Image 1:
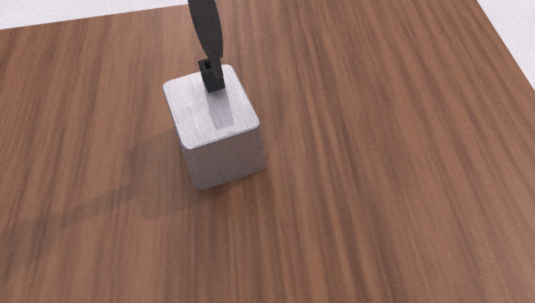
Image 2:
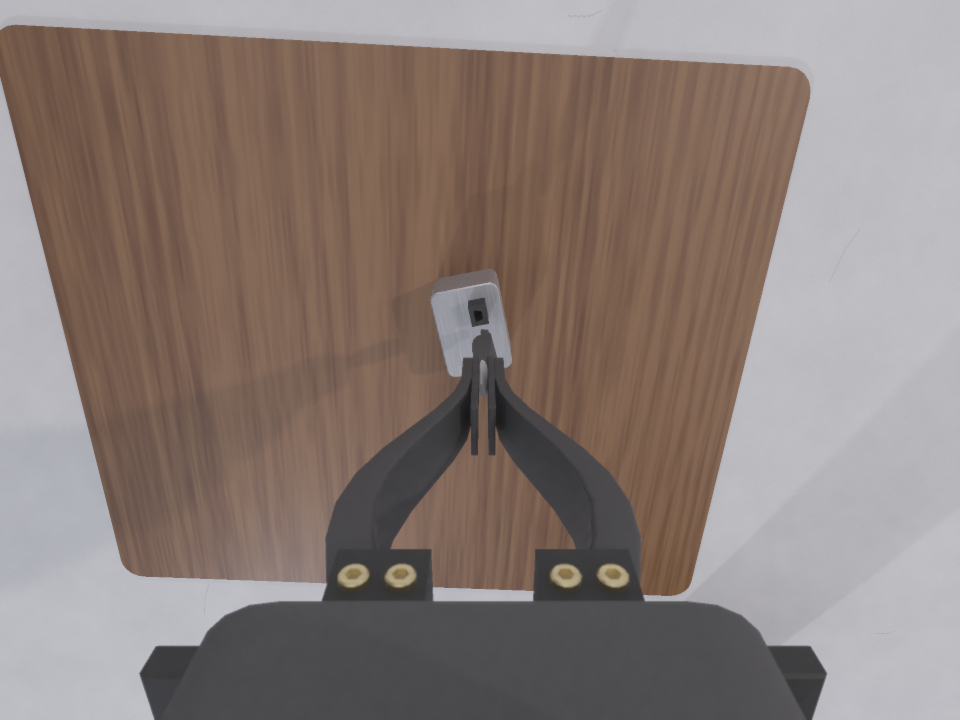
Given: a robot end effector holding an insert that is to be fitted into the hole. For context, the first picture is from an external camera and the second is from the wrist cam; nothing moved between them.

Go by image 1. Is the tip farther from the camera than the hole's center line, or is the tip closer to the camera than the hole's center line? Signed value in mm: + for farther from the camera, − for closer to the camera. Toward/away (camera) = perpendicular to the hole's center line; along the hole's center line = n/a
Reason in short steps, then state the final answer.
Image 1: tip at (218, 75), hole at (209, 64)
Image 2: tip at (485, 333), hole at (478, 315)
Let g be the gap along the axis, d the offset away from image 1's camera, and s the offset to the right in image 1
s ≈ 2.6 mm
In image 1 it looks -4.7 mm out along the axis: 0.8 g + 0.6 d = -4.7
In image 2 it looks 7.5 mm out along the axis: 0.32 g - 0.94 d - 0.09 s = 7.5
Solving: g = 0.2 mm, d = -8.1 mm
Final answer: -8.1
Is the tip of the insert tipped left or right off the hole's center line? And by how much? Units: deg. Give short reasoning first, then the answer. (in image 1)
Tip at (218, 75)
20 mm back along its center line: (207, 29)
If it were straight, that would be at (209, 31)
The difference has a component of 0.8 px left
At about 2.85 px/mm, that's 0.8 / 2.85 = 0.3 mm
Its tail end leans asin(0.3 / 20) = 1° that way, so its tip points right
Final answer: 1 deg right
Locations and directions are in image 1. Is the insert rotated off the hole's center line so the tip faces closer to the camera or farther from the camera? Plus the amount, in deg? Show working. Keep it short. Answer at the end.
Tip at (218, 75)
20 mm back along its center line: (207, 29)
If it were straight, that would be at (209, 31)
The difference has a component of 2.1 px farther from the camera
At about 1.63 px/mm, that's 2.1 / 1.63 = 1.3 mm
Its tail end leans asin(1.3 / 20) = 4° that way, so its tip points closer to the camera
Final answer: 4 deg closer
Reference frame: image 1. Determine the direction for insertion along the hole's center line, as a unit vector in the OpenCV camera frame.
[0.09, 0.66, 0.74]
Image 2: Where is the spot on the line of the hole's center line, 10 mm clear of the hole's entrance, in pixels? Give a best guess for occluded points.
(478, 323)
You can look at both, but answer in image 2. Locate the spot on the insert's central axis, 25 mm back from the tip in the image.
(484, 352)
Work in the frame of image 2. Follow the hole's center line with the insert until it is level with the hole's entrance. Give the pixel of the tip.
(485, 333)
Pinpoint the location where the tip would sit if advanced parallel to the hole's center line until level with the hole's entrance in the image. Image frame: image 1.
(218, 75)
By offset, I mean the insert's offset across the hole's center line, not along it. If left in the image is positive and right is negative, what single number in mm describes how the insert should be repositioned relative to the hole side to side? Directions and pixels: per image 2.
+3.1 mm
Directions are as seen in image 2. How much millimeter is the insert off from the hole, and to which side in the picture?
3.1 mm to the right
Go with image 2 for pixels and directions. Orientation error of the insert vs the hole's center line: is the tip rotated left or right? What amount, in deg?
1 deg right
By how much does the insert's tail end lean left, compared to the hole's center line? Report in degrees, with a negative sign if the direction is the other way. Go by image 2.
1
